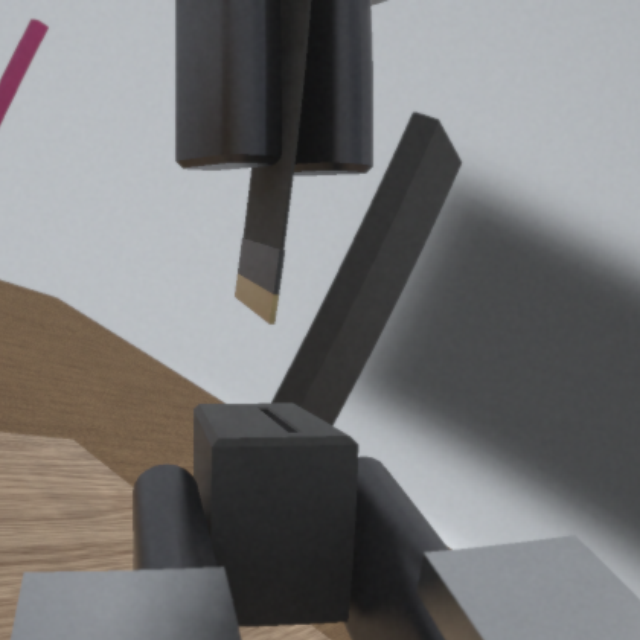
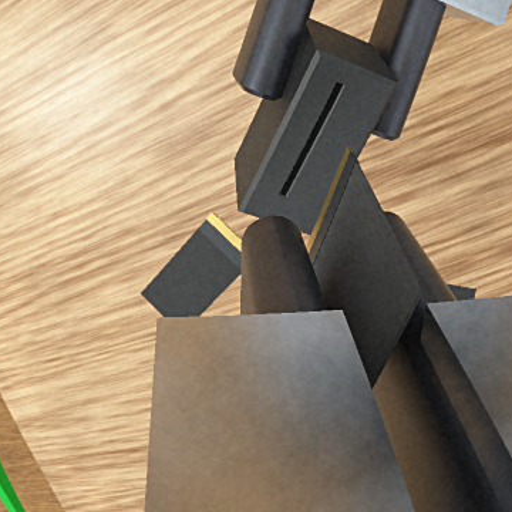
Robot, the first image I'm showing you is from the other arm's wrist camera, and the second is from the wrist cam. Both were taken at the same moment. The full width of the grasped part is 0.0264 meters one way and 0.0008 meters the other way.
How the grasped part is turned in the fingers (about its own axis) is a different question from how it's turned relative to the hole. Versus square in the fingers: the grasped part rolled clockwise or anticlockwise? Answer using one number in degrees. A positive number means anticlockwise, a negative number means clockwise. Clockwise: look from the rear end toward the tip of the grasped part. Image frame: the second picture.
-19
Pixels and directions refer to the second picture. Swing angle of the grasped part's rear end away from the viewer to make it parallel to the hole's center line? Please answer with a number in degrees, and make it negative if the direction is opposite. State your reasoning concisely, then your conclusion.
If it were straight, the grasped part would be seen about 34° from end-on
It's seen about 22° from end-on
Its rear end leans 34 - 22 = 12° toward the viewer, so its tip points away from the viewer
Final answer: +12
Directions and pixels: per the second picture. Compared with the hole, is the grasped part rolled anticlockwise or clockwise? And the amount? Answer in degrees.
Anticlockwise, 4°
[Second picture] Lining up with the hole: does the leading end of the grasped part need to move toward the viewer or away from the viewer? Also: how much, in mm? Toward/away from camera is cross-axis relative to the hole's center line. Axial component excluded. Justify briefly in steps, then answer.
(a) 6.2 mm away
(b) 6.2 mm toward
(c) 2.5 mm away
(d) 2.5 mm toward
The second picture: tip at (322, 211), hole at (311, 142)
The first picture: tip at (252, 309), hole at (277, 418)
Let g be the gap along the axis, d the offset away from the second picture's camera, and s the offset to the right in the second picture
s ≈ -1.4 mm
In the second picture it looks 12.9 mm out along the axis: 0.47 g + 0.88 d + 0.01 s = 12.9
In the first picture it looks 16.3 mm out along the axis: 0.99 g + 0.08 d - 0.1 s = 16.3
Solving: g = 15.8 mm, d = 6.2 mm
Final answer: b
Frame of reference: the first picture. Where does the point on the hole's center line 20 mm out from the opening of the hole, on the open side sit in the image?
(277, 278)
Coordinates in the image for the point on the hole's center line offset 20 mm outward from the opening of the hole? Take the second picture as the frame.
(325, 194)
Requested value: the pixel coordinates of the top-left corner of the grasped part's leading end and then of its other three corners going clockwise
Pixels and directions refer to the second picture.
(346, 147), (350, 148), (299, 271), (296, 270)
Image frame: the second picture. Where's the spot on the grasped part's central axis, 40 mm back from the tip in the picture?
(352, 322)
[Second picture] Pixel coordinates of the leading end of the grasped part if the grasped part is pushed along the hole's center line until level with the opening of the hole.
(311, 169)
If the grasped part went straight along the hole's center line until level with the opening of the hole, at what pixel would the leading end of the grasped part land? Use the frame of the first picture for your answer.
(252, 414)
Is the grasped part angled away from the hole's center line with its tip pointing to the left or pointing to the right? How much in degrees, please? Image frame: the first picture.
Left, 9°
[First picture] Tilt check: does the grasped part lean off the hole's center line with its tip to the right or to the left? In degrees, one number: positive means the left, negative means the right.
+9
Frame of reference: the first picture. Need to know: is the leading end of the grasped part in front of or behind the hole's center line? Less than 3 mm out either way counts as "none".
Behind
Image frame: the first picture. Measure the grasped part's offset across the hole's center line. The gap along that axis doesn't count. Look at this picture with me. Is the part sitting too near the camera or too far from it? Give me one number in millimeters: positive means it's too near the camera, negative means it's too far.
-5.1 mm
